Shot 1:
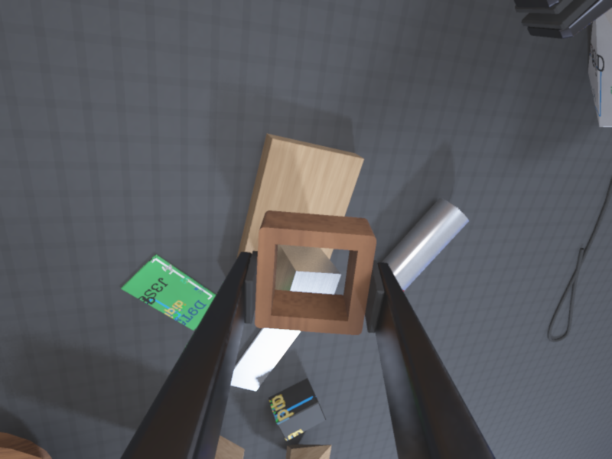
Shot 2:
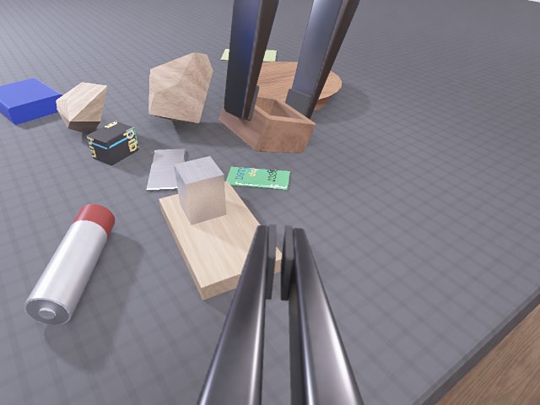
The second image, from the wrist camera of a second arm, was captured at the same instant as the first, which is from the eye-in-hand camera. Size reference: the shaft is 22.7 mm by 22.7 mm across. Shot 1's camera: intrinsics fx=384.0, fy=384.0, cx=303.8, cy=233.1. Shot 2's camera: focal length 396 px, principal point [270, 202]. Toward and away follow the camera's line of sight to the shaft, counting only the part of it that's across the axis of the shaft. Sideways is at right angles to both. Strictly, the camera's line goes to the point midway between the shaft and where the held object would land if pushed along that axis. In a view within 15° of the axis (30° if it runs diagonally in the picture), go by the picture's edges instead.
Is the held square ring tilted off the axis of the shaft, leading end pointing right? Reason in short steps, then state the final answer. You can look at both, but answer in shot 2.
Leading end at [261, 136]
10 mm back along its center line: [268, 118]
If it were straight, that would be at [261, 117]
The difference has a component of 7.3 px right
At about 2.06 px/mm, that's 7.3 / 2.06 = 3.5 mm
Its tail end leans asin(3.5 / 10) = 20° that way, so its leading end points left
Final answer: no
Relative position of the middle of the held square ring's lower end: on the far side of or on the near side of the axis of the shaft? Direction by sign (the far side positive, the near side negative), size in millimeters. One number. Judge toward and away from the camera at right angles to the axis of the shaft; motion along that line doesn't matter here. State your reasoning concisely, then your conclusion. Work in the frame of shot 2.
Shot 2: leading end at [261, 136], shaft at [198, 169]
Shot 1: leading end at [312, 261], shaft at [312, 294]
Let g be the gap along the axis, d the offset away from shot 2's camera, and s the offset to the right in shot 2
s ≈ 34.5 mm
In shot 2 it looks 13.3 mm out along the axis: 0.85 g + 0.53 d - 0.05 s = 13.3
In shot 1 it looks 5.7 mm across the axis (right is positive): -0.89 d - 0.45 s = 5.7
Solving: g = 32.5 mm, d = -23.8 mm
Final answer: -23.8
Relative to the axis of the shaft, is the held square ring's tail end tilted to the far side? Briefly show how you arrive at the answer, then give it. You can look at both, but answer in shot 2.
Leading end at [261, 136]
10 mm back along its center line: [268, 118]
If it were straight, that would be at [261, 117]
The difference has a component of 1.0 px to the far side
At about 0.93 px/mm, that's 1.0 / 0.93 = 1.1 mm
Its tail end leans asin(1.1 / 10) = 6° that way, so its leading end points to the near side
Final answer: yes
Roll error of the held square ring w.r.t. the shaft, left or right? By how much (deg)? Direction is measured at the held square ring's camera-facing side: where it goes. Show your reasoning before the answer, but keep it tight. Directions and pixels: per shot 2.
Across its leading end, its midline runs from [242, 121] to [281, 152]
Matched to the shaft, that would run from [247, 122] to [276, 152]
So it's rolled about 11° right
Final answer: right, 11°
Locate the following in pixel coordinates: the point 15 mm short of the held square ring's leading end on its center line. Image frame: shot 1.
[312, 282]
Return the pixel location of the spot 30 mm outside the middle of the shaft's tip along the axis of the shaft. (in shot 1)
[339, 337]
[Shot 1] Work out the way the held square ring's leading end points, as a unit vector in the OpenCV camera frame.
[0.01, -0.36, 0.93]
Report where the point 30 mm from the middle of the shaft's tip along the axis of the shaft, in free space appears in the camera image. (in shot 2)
[193, 122]
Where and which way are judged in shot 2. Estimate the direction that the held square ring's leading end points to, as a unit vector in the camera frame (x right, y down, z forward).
[-0.35, 0.82, 0.44]
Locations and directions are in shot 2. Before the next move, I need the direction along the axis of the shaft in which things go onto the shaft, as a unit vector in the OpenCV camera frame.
[-0.02, 0.79, 0.61]
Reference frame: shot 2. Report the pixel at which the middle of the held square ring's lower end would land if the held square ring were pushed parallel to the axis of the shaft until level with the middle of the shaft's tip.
[261, 190]
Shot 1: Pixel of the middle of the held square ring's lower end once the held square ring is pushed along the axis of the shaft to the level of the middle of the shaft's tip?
[282, 220]
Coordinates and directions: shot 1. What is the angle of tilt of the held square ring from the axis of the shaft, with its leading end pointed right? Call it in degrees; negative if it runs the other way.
14
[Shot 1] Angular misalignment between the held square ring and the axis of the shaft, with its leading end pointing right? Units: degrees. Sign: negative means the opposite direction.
14
